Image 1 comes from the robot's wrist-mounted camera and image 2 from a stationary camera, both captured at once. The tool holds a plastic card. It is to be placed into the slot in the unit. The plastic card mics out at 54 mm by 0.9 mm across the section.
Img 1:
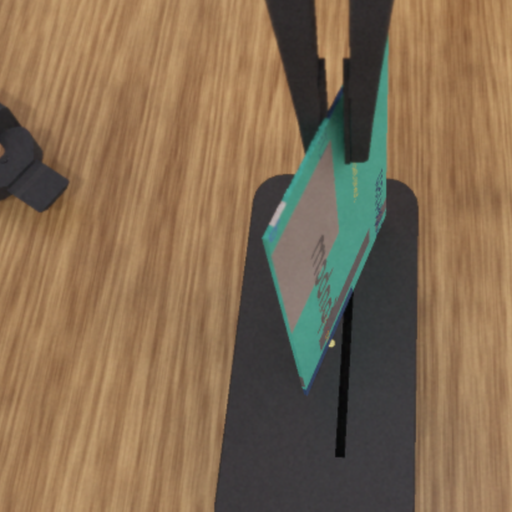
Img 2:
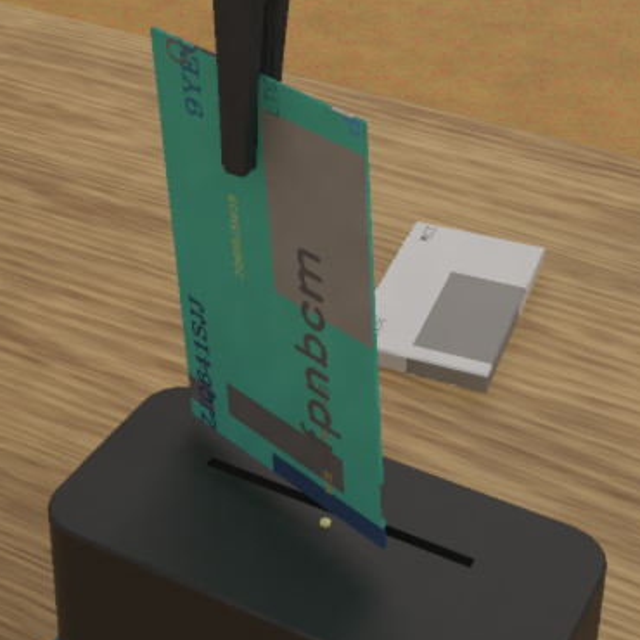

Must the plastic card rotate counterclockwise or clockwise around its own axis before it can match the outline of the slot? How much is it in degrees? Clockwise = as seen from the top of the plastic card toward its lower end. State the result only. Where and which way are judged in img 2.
counterclockwise, 19°

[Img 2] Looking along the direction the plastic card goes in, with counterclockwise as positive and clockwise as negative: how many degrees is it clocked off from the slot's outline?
-19°

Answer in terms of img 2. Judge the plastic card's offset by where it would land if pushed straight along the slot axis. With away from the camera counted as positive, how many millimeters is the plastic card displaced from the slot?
5 mm

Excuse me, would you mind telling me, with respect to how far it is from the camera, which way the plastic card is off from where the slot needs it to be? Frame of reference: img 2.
Too far from the camera

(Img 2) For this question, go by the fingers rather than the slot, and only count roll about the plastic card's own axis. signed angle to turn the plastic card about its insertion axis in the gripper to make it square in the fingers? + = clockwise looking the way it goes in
-22°

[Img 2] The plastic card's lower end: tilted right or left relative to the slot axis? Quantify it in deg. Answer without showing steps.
right, 4°

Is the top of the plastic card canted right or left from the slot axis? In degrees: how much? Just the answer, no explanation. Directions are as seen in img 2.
left, 4°

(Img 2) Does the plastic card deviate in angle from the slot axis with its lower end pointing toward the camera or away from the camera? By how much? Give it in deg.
toward, 1°

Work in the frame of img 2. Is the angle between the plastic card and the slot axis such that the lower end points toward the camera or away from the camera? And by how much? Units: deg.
toward, 1°
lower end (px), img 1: [347, 299]
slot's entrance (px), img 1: [346, 344]
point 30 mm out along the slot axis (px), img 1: [344, 308]
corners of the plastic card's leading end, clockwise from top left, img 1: [381, 218], [384, 219], [309, 390], [306, 389]
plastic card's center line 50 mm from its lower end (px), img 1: [340, 208]
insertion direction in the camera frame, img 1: [0.01, 0.50, 0.87]
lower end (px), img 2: [283, 476]
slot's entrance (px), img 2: [335, 510]
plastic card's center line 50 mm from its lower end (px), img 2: [265, 253]
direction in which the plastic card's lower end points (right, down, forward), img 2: [0.06, 0.90, 0.42]
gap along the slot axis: 3 mm
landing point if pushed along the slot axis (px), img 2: [283, 490]
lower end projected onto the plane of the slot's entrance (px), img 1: [347, 303]

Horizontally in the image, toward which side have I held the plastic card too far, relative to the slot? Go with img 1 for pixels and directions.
The right.

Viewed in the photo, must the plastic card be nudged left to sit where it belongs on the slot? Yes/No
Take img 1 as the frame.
Yes

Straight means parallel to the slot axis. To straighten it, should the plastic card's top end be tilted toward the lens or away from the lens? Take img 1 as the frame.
Toward the lens, 4 degrees.

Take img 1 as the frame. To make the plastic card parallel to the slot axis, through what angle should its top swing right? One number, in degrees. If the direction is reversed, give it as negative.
1
